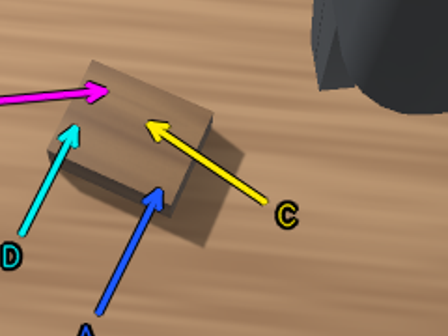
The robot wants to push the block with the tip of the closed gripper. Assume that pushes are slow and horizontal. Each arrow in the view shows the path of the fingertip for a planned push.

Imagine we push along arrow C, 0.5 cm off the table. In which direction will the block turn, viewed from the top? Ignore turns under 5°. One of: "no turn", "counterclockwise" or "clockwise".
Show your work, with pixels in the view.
The push goes from (264, 201) to (150, 124).
In the view, it goes mostly left.
The center of mass is at (131, 138).
The push's line passes above the center of mass.
Pushing left, above the center of mass, turns it counterclockwise.
Answer: counterclockwise
